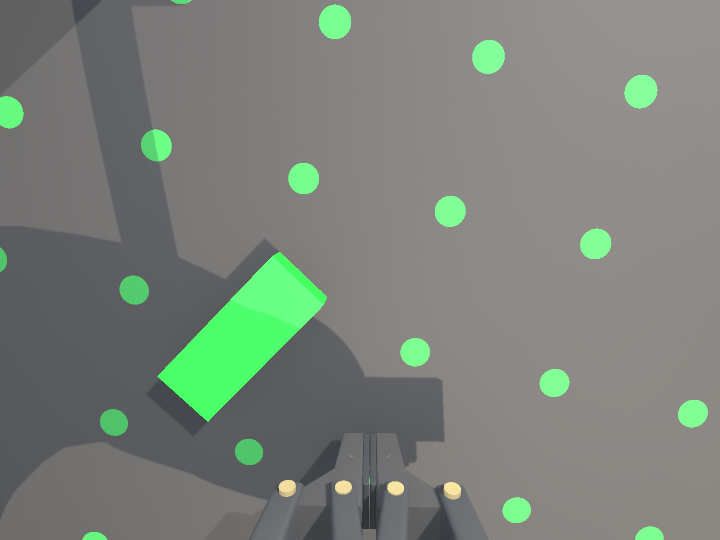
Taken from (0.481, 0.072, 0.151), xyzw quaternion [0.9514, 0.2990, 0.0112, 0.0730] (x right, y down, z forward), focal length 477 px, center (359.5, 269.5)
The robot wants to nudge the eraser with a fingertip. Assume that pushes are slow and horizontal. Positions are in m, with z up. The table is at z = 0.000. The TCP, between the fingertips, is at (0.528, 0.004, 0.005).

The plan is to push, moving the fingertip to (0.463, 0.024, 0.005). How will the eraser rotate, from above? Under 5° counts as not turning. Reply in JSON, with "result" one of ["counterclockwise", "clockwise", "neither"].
{"result": "counterclockwise"}

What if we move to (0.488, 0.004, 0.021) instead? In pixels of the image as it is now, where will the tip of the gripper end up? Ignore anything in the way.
(254, 408)

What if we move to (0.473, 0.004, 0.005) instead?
(228, 361)
